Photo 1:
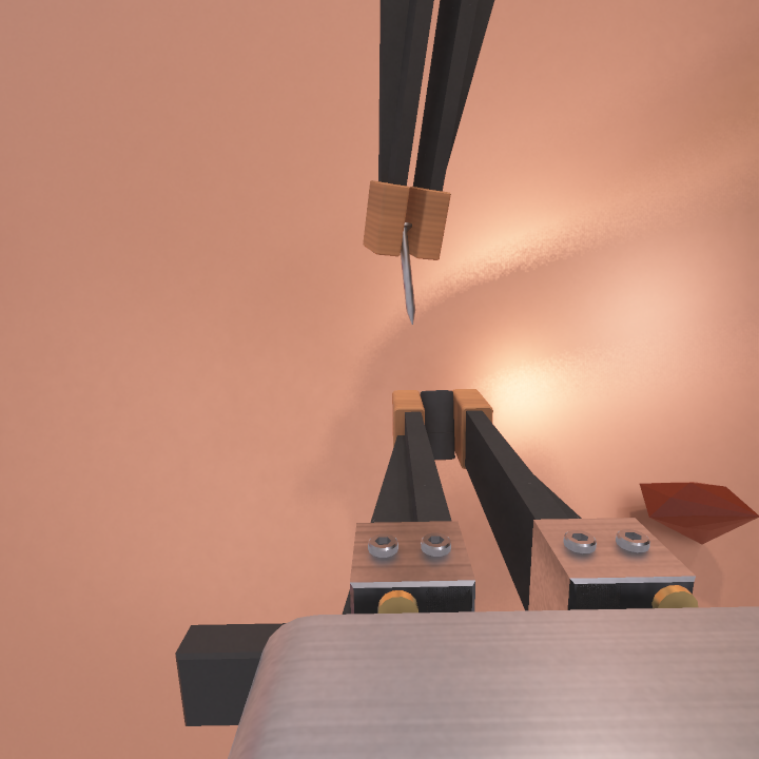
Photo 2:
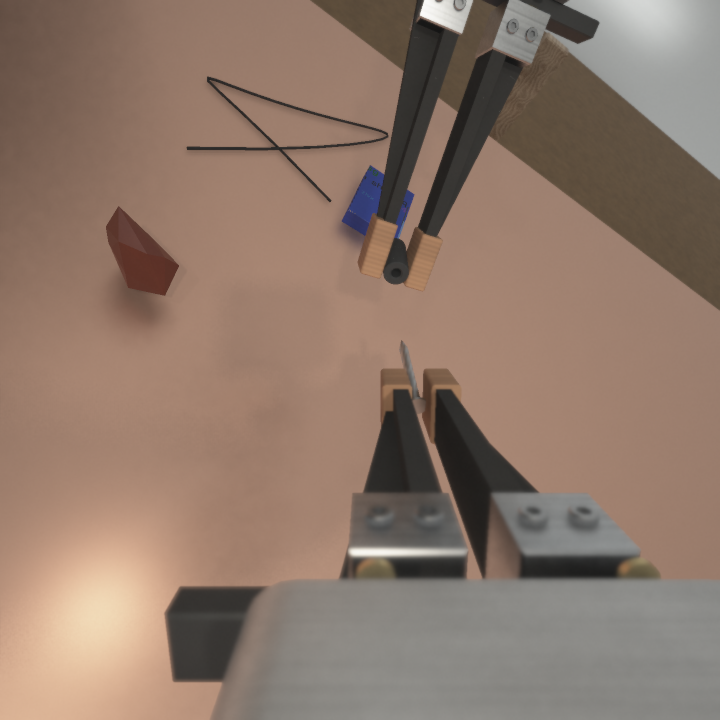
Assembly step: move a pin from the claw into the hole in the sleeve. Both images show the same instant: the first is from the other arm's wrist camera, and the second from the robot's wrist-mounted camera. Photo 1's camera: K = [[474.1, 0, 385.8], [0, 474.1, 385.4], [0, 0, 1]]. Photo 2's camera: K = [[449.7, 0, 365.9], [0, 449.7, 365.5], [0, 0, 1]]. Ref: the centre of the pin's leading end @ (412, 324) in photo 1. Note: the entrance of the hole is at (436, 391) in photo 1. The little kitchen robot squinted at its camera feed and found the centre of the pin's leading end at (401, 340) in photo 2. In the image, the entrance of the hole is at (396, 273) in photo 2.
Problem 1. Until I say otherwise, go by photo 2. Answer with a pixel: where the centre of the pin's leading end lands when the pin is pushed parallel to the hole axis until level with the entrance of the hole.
(398, 304)
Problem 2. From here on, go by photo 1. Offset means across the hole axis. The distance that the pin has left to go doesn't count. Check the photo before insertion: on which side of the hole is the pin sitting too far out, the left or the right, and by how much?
The left, 8.4 mm
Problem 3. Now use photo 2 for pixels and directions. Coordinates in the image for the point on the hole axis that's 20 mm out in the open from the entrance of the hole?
(398, 298)
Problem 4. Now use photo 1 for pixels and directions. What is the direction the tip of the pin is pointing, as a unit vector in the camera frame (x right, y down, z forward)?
[0.10, 0.99, -0.03]
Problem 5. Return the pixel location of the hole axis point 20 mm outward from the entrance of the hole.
(435, 335)
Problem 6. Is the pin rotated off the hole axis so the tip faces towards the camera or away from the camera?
away
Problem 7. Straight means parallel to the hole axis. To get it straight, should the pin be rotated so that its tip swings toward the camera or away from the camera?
Toward the camera
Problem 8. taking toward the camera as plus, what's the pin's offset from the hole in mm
-15.0 mm
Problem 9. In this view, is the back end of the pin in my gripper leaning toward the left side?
Yes
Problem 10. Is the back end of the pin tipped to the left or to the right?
left
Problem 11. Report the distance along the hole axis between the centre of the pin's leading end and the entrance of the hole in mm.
27.4 mm
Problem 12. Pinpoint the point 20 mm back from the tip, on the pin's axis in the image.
(407, 274)
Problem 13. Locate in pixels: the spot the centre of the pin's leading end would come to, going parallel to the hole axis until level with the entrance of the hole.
(414, 393)
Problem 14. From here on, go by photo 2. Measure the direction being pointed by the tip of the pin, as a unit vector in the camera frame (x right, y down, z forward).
[-0.09, -0.66, 0.74]
